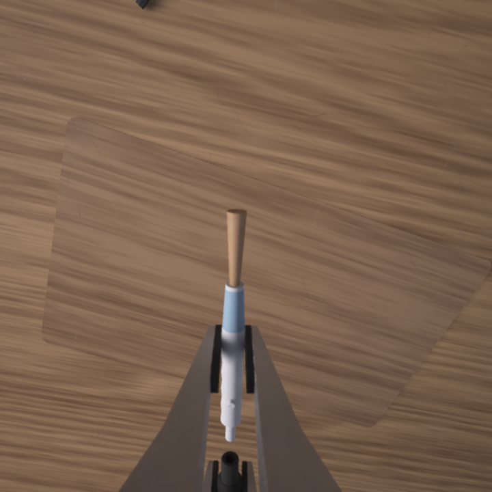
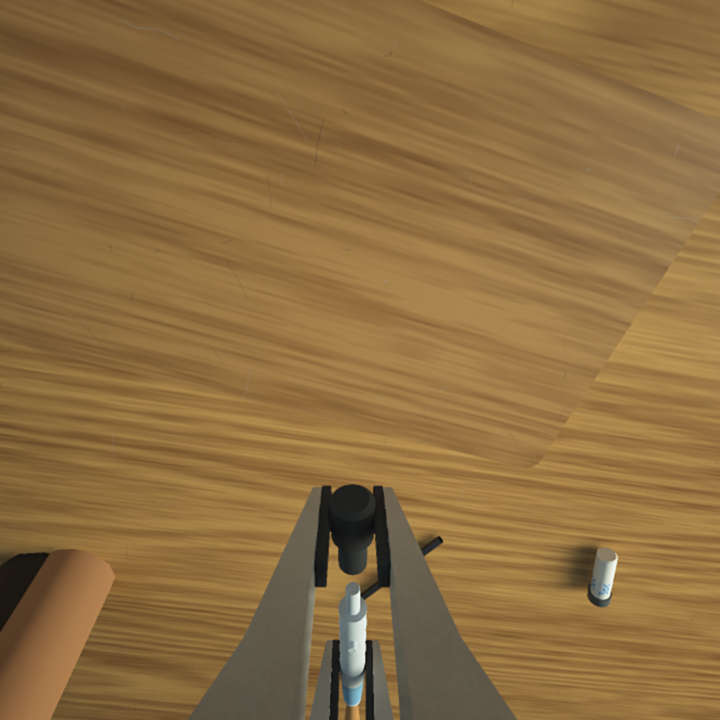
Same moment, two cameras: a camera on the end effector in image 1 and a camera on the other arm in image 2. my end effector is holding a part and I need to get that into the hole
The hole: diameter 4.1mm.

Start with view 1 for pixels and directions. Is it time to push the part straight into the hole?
Yes. It's lined up and straight, so push it straight in.
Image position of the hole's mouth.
[230, 458]
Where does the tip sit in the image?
[230, 437]
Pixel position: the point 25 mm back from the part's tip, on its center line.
[231, 385]
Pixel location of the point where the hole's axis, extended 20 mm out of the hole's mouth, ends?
[230, 419]
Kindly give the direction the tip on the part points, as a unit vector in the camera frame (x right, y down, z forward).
[-0.03, 0.94, 0.34]
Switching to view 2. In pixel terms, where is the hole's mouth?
[352, 562]
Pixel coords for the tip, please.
[352, 588]
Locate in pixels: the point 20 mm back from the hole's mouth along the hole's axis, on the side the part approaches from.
[352, 606]
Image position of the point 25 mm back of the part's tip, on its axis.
[352, 636]
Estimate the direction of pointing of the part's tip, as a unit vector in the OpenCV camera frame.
[0.00, -0.82, -0.57]
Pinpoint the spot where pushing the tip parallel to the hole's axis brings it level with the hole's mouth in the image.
[352, 563]
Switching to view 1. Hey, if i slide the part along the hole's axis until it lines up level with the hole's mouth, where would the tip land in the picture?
[230, 458]
